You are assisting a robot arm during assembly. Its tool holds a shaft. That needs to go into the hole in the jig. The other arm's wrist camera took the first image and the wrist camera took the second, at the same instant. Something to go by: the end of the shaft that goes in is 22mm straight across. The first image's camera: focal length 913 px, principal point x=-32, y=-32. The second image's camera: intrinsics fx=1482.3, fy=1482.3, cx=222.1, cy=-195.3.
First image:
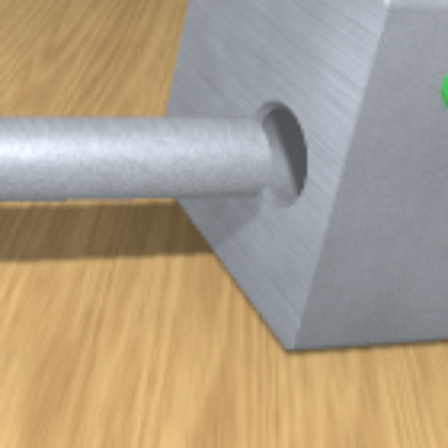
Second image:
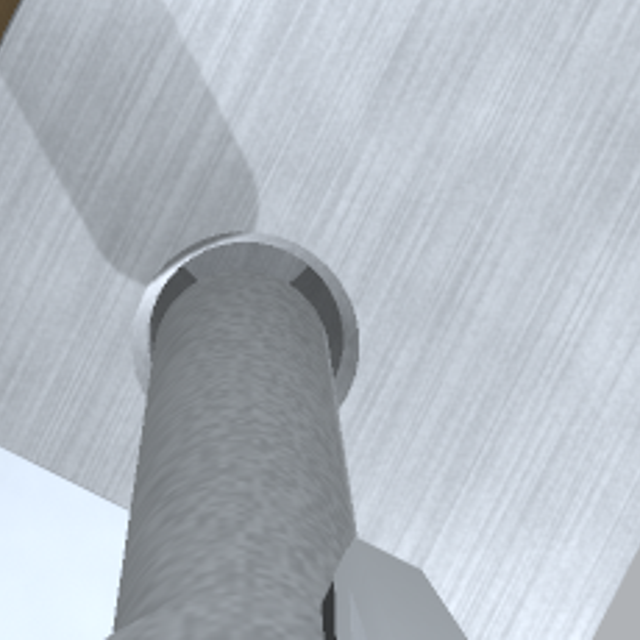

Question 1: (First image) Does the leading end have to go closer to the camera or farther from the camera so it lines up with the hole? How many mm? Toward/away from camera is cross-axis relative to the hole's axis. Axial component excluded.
1 mm closer
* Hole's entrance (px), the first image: x=276, y=153
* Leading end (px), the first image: x=249, y=155
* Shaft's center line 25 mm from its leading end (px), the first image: x=166, y=156
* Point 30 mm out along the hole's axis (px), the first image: x=177, y=155
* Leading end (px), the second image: x=241, y=356
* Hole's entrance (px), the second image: x=245, y=344
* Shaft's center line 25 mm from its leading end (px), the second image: x=241, y=448
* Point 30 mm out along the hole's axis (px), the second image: x=246, y=450
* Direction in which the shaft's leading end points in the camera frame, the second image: [0.01, -0.03, 1.00]
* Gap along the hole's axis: 8 mm
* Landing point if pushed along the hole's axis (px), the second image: x=241, y=333
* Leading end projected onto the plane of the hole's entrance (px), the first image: x=273, y=155

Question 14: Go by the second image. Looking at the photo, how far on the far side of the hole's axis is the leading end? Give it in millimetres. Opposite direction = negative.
-1
